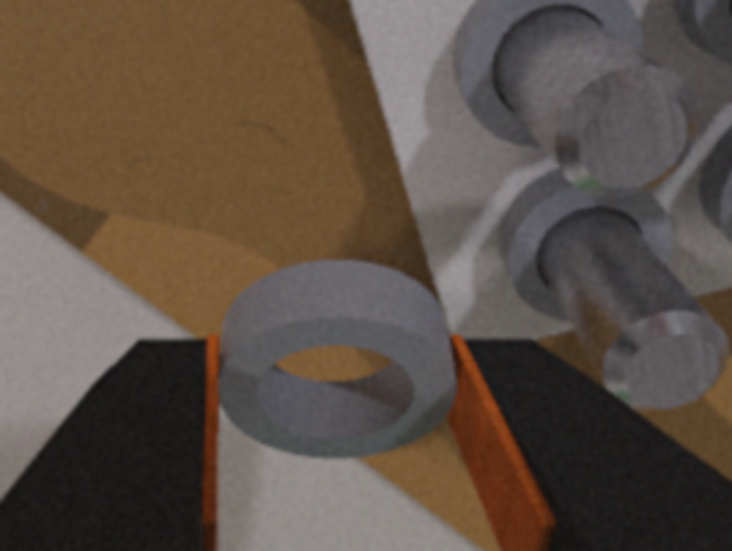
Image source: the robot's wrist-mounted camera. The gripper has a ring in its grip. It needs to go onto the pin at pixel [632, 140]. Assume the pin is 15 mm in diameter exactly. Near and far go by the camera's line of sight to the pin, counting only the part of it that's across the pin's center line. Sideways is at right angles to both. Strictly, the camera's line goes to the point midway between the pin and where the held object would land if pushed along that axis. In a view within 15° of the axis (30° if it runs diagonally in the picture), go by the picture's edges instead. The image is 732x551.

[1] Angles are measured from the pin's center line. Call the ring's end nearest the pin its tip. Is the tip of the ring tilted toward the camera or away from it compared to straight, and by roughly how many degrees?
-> Toward the camera, 16°
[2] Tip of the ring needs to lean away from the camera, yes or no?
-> Yes
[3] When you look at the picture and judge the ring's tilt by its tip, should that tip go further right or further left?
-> The tip should go further left.
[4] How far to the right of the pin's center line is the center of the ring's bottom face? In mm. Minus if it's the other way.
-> -37.0
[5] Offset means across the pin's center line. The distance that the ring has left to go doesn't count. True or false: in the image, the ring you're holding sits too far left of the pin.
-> True
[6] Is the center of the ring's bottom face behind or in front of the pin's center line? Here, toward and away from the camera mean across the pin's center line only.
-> behind
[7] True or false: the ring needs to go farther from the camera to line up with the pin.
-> False
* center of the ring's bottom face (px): [332, 337]
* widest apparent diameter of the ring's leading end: 225 px
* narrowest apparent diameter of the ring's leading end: 143 px
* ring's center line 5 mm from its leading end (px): [334, 373]
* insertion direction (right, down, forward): [0.07, -0.48, 0.88]
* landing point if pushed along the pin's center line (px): [328, 293]
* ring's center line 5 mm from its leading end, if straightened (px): [335, 362]
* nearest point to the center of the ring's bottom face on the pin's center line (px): [668, 174]
